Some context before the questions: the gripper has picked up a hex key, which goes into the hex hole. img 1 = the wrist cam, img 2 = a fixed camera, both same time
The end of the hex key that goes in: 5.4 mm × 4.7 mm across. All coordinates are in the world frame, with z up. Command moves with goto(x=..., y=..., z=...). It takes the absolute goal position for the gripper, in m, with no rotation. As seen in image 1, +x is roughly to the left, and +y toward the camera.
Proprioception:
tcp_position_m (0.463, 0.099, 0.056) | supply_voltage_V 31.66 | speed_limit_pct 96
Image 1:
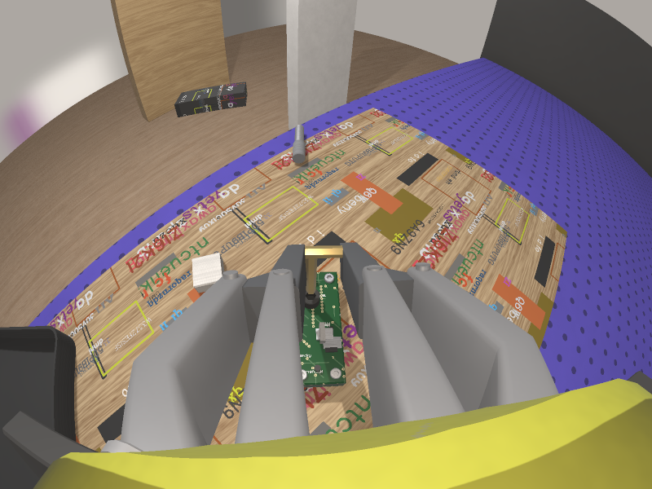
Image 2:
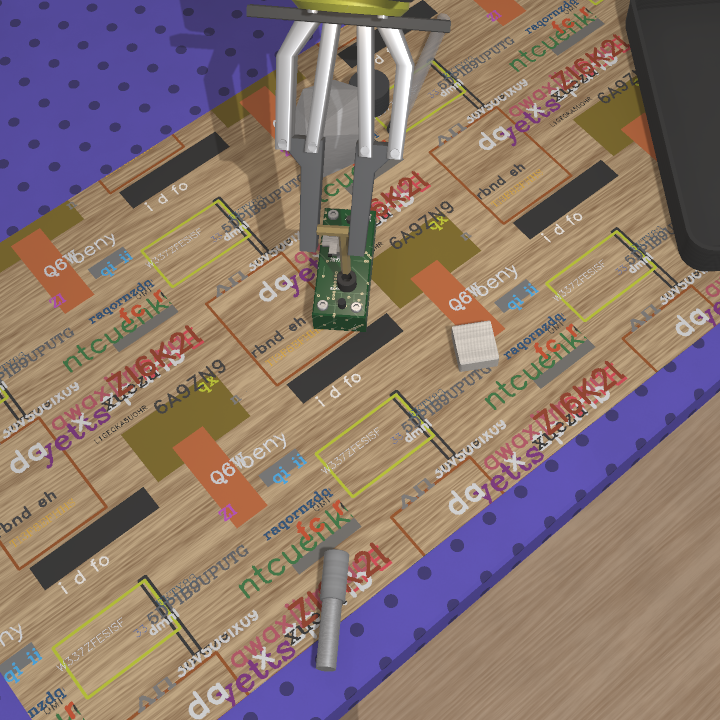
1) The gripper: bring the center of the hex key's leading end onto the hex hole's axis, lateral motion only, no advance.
goto(x=0.463, y=0.099, z=0.056)
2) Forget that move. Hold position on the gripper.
goto(x=0.463, y=0.099, z=0.056)
